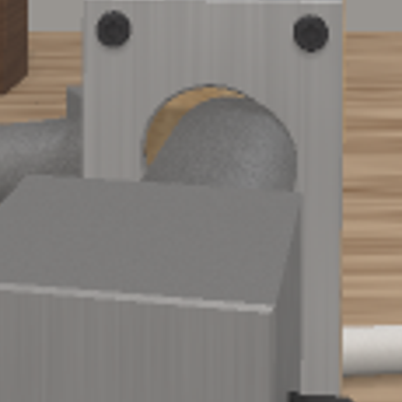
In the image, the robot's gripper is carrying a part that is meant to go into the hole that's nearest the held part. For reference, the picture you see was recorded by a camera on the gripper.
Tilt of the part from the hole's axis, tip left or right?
right
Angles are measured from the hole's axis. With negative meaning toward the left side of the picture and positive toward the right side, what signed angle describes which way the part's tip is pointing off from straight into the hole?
+6°
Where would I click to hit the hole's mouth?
[210, 156]
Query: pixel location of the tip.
[231, 161]
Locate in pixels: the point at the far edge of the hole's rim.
[205, 223]
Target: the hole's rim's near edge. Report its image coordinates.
[216, 89]
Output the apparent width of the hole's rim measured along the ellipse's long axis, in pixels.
137
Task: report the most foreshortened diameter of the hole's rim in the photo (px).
132
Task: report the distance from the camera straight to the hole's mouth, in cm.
23.2 cm
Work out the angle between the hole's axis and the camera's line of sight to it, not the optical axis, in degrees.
16
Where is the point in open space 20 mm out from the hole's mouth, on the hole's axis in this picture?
[207, 192]
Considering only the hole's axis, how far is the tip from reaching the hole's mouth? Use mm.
2 mm
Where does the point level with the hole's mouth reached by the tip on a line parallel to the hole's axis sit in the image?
[232, 157]
